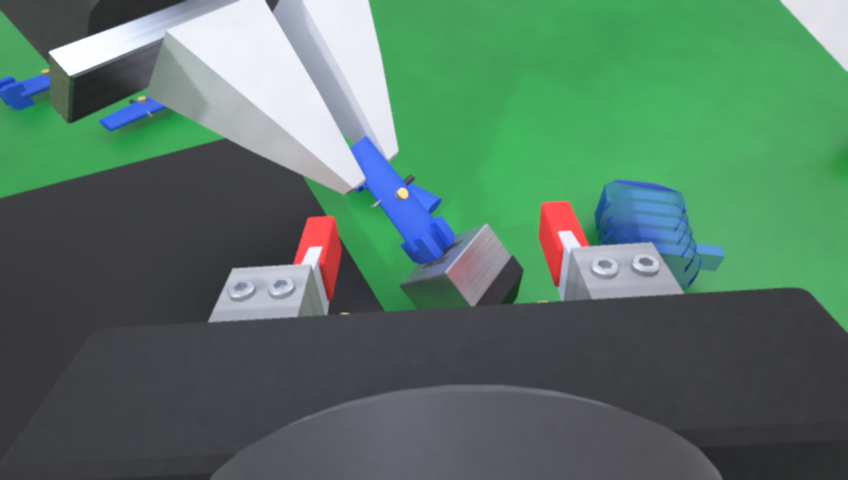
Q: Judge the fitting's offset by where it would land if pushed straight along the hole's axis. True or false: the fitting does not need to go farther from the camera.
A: True

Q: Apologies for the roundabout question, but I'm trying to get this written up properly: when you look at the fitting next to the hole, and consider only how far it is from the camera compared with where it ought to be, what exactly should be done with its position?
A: Move it closer to the camera

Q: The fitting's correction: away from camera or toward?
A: Toward the camera.

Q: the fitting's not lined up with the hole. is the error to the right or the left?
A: to the left

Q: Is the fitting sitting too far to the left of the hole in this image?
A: Yes
